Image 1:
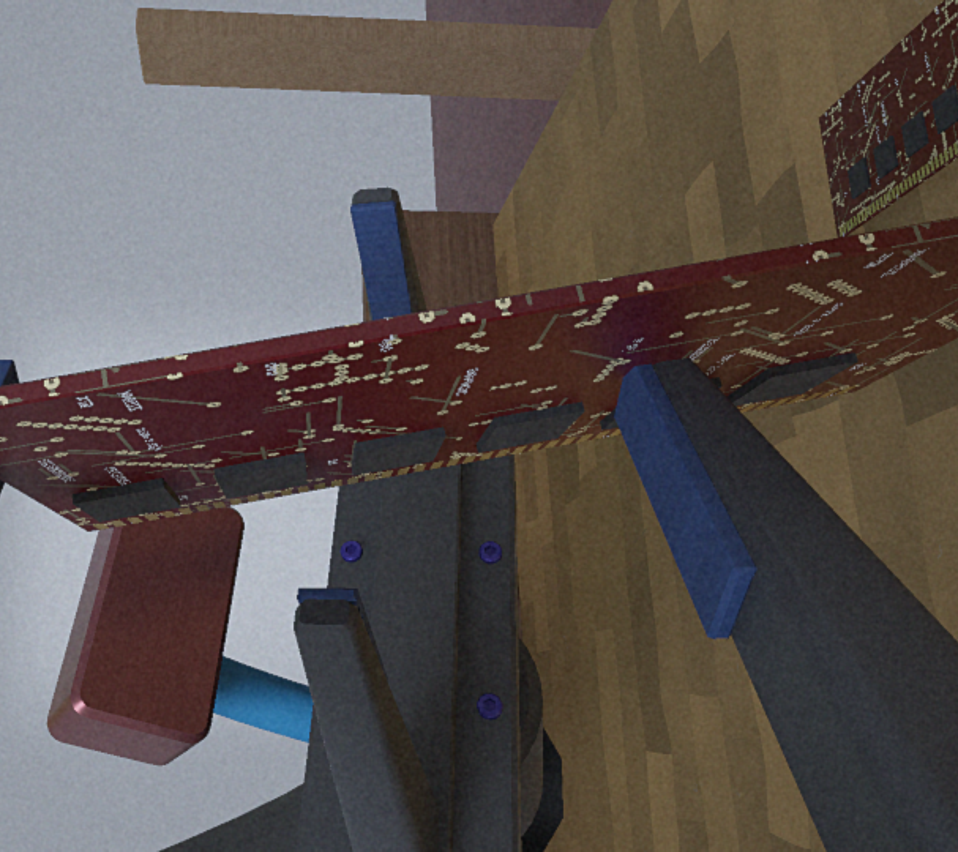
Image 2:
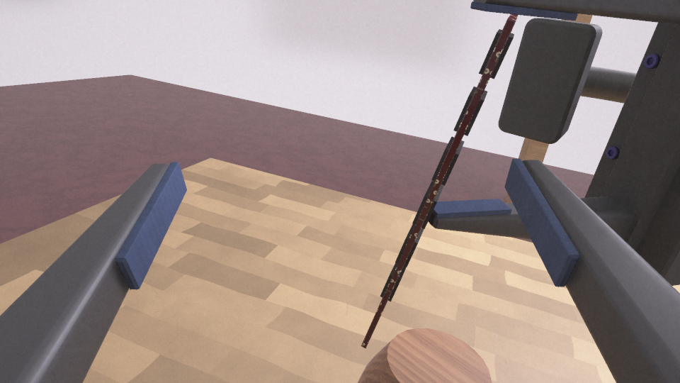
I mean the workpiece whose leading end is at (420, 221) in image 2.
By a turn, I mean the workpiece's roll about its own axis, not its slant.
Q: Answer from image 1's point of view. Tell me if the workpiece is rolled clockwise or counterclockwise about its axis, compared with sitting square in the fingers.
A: Counterclockwise
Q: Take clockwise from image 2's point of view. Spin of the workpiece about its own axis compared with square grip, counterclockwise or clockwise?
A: Clockwise
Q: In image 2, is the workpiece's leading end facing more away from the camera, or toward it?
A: Toward
